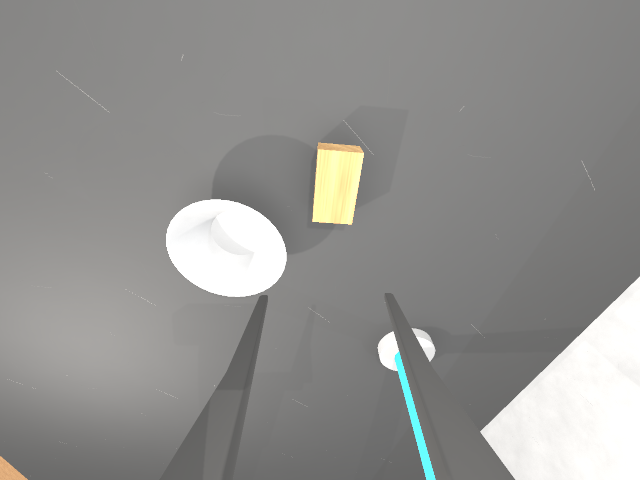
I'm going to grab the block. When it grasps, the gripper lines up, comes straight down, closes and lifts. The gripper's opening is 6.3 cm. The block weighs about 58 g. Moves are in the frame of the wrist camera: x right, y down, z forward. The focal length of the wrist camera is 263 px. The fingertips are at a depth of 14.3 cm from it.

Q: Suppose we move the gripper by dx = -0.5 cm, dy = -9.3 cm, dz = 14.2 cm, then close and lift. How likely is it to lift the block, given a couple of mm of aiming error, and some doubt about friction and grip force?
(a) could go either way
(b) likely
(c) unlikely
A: c

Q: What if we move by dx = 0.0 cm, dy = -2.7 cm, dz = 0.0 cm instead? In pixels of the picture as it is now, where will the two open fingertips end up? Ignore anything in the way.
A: [267, 248] and [384, 246]

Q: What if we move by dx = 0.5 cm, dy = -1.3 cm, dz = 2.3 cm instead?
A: [282, 268] and [383, 267]

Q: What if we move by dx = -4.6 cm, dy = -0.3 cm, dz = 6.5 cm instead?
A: [225, 275] and [305, 273]

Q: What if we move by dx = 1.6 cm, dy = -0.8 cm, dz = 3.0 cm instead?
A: [301, 275] and [397, 274]

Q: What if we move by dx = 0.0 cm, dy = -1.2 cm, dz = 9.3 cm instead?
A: [288, 261] and [359, 260]

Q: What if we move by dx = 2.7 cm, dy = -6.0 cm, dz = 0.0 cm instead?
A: [317, 185] and [433, 183]

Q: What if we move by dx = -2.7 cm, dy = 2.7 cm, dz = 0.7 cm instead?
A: [222, 341] and [333, 339]

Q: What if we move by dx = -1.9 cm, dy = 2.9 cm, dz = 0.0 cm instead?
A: [232, 351] and [348, 349]
